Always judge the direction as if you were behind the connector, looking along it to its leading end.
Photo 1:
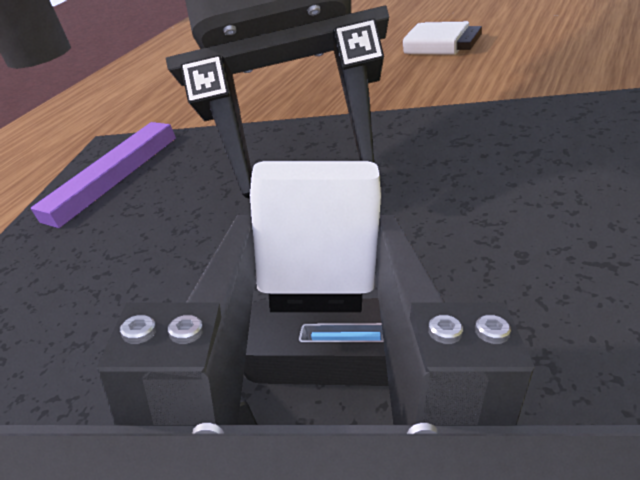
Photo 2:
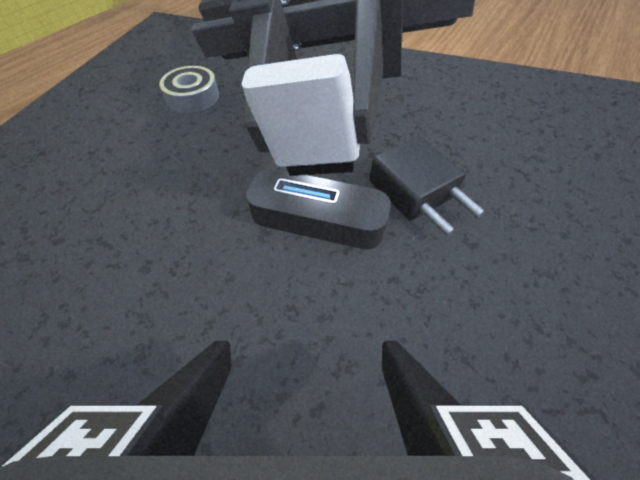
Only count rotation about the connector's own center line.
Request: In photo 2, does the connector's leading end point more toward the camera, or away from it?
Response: Away
